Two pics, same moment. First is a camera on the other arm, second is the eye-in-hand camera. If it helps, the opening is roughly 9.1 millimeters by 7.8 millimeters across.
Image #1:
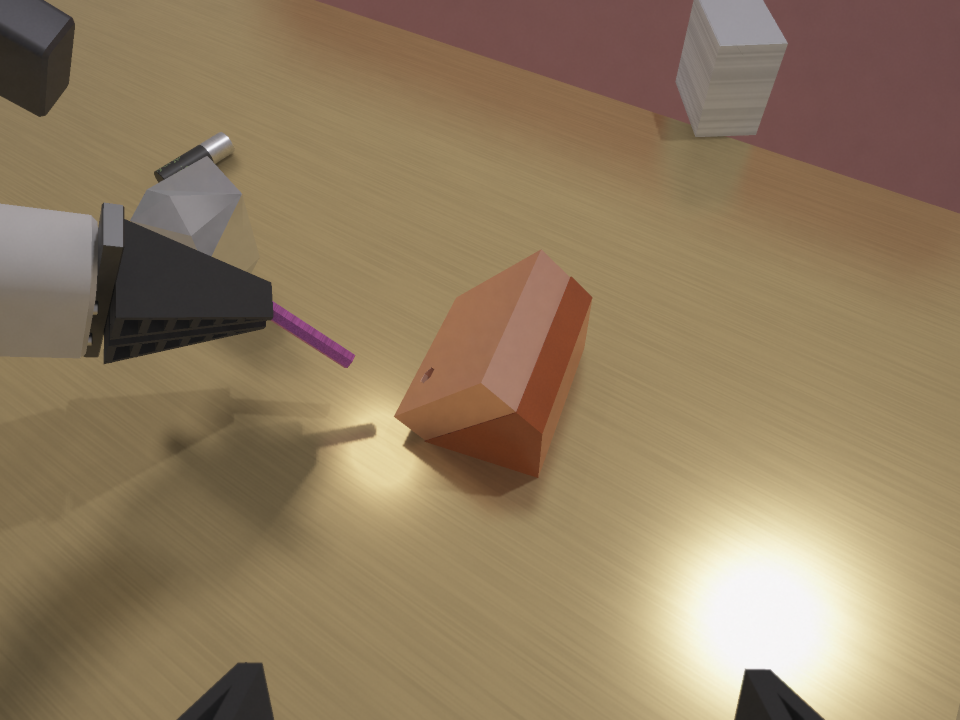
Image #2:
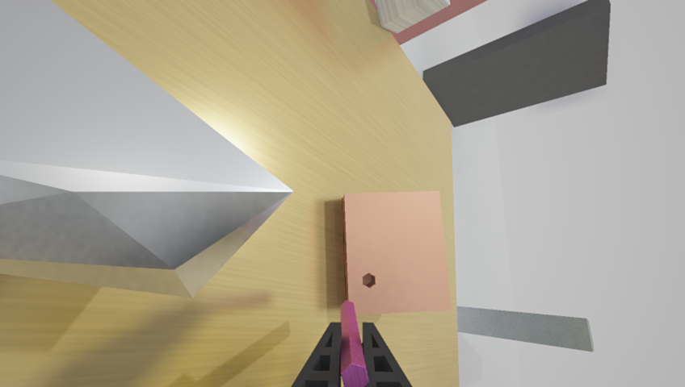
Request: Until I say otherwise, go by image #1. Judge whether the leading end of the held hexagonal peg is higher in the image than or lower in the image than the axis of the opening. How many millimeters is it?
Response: Lower, 16.2 mm
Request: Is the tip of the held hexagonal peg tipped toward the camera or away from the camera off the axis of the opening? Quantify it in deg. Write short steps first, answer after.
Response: If it were straight, the held hexagonal peg would be seen about 77° from end-on
It's seen about 78° from end-on
Its back end leans 78 - 77 = 1° away from the camera, so its tip points toward the camera
So: Toward, 1°
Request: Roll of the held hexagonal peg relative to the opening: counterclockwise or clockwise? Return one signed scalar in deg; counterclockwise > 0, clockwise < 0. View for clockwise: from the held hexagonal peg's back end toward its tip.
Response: 11
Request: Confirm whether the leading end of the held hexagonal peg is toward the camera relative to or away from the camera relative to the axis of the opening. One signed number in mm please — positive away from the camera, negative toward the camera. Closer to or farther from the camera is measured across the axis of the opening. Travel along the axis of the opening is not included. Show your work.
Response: Tip at (350, 361), opening at (427, 375)
Gap along the axis ≈ 28.7 mm
Pushed straight in, it lands at (399, 399)
Its miss has a component of 6.2 px away from the camera
Scale that way ≈ 0.72 px/mm
Offset = 6.2 / 0.72 = 8.6 mm
So: 8.6
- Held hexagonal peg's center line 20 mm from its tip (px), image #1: (311, 336)
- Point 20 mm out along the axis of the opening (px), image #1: (393, 347)
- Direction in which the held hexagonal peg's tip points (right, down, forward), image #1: [0.76, 0.54, 0.36]
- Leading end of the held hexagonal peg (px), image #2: (347, 307)
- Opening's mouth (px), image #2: (368, 280)
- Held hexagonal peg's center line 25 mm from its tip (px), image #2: (349, 324)
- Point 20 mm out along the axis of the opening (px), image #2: (374, 284)
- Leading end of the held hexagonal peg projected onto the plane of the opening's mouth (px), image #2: (344, 298)
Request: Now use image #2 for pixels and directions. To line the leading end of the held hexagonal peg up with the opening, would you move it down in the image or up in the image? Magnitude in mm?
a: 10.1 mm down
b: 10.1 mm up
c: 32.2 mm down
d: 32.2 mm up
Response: b
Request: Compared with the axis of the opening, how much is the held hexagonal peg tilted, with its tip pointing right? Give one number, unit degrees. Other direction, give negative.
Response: 3
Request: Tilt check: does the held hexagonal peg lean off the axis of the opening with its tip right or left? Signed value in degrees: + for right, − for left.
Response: 3
